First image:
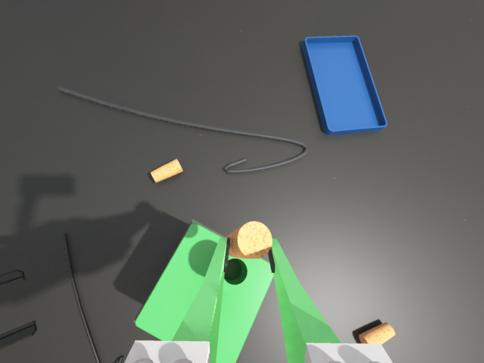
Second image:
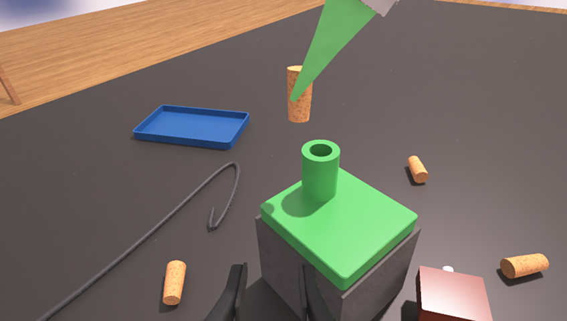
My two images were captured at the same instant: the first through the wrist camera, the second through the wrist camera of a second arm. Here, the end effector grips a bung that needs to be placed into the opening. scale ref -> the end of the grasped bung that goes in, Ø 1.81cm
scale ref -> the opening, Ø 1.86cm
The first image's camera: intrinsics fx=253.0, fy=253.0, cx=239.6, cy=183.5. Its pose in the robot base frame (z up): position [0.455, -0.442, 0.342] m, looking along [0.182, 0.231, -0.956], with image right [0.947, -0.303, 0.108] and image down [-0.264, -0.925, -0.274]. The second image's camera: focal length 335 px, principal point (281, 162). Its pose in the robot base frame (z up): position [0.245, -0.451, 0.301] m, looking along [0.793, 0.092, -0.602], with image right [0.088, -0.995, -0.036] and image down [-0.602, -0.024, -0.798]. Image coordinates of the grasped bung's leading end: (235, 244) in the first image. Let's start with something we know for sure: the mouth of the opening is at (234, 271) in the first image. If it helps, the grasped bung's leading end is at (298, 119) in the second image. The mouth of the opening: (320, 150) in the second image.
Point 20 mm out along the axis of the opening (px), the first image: (237, 273)
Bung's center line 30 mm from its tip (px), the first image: (249, 241)
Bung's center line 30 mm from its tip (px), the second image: (300, 80)
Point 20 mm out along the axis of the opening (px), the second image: (321, 128)
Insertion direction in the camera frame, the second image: [0.04, 0.80, 0.60]
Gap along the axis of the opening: 26.3 mm
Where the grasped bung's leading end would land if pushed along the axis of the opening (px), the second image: (298, 147)
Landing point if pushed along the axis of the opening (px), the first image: (232, 246)

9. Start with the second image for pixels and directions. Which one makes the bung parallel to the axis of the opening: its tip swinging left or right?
Right

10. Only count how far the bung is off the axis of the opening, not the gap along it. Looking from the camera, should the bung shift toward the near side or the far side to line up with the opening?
Near side

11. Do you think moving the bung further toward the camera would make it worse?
No

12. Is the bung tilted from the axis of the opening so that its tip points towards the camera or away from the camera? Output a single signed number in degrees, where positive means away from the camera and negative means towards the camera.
-10

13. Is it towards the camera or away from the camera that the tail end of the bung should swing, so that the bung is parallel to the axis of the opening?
Towards

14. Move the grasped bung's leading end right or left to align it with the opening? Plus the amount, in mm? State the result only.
Right, 17.8 mm

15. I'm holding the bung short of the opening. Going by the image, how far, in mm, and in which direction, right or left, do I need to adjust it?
17.8 mm, right

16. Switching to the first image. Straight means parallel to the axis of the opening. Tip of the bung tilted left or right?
Left
